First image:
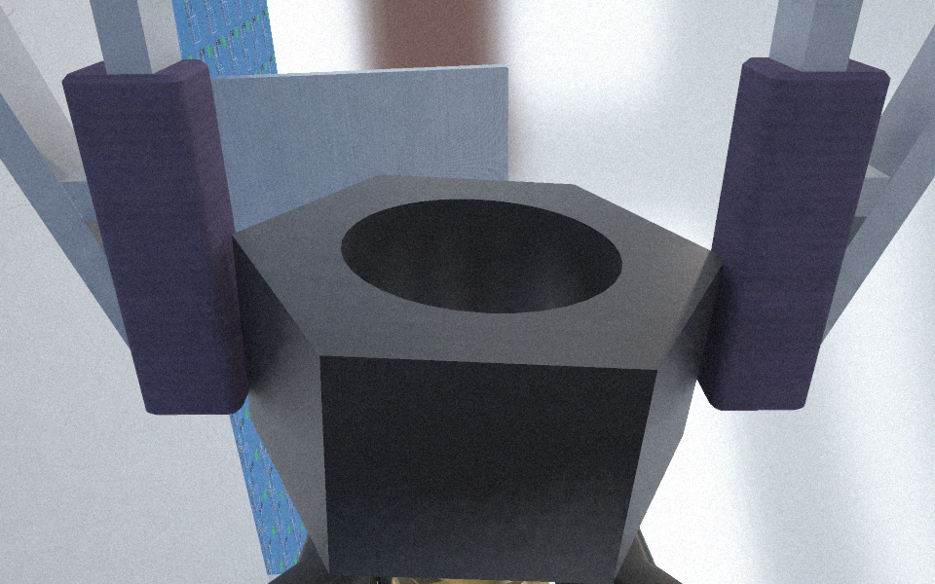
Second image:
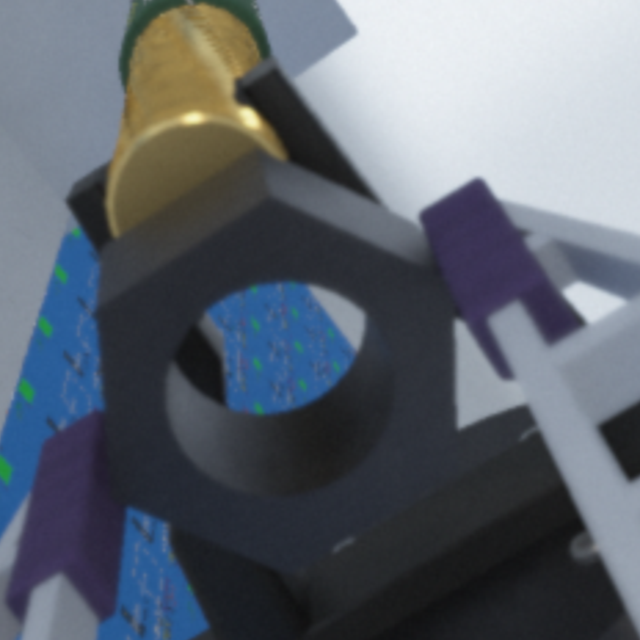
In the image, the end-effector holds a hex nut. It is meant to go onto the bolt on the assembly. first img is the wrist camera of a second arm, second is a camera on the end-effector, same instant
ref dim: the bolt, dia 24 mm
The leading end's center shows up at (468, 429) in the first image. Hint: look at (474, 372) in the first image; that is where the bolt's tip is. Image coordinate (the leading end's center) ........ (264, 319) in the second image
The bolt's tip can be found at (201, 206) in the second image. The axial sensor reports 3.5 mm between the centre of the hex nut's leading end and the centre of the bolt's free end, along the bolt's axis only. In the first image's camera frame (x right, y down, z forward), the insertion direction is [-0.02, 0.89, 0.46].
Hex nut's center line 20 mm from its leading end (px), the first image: (481, 250)
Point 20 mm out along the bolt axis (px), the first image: (479, 222)
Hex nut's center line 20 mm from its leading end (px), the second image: (281, 390)
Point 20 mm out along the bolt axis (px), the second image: (203, 264)
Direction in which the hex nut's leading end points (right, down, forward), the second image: [-0.07, -0.21, 0.97]
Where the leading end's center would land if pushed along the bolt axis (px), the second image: (263, 308)
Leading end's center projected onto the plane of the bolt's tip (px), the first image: (468, 455)
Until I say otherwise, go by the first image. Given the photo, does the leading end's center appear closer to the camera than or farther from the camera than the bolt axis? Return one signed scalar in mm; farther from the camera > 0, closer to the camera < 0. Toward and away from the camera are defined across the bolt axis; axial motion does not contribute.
-15.7
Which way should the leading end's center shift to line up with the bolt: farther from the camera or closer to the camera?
Farther
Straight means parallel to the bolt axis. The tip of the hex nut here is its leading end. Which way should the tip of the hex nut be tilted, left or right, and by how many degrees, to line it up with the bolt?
Right, 2.0 degrees
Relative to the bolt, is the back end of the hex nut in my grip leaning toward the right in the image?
Yes
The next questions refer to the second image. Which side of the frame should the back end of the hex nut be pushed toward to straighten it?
Left
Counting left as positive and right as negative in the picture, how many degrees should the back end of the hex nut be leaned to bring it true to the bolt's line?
1.7°
